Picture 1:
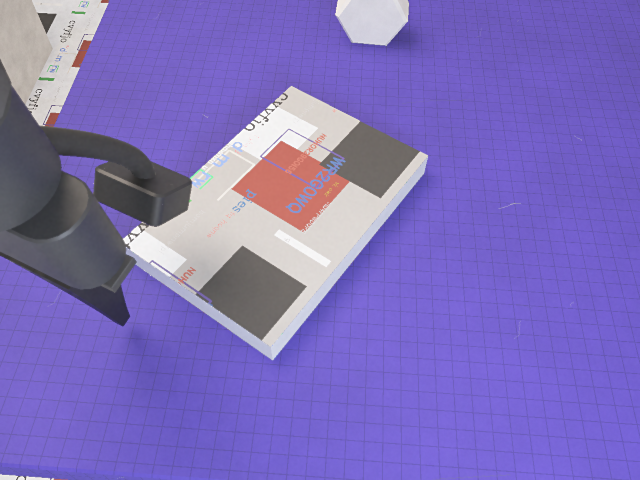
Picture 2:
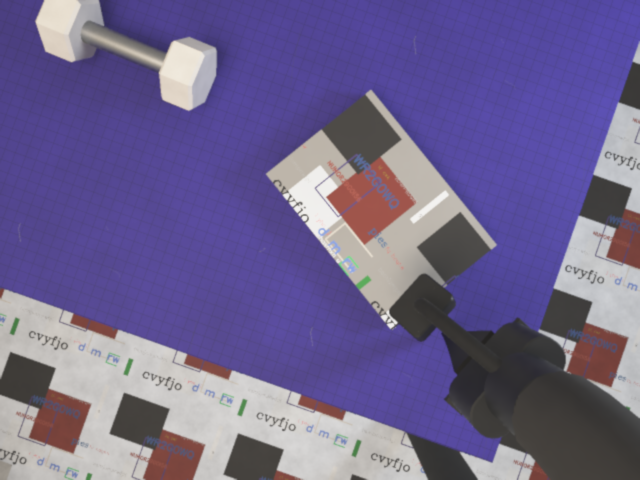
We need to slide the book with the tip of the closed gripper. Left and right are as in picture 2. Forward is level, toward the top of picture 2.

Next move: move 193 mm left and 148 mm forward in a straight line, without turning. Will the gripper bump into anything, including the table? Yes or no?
Yes
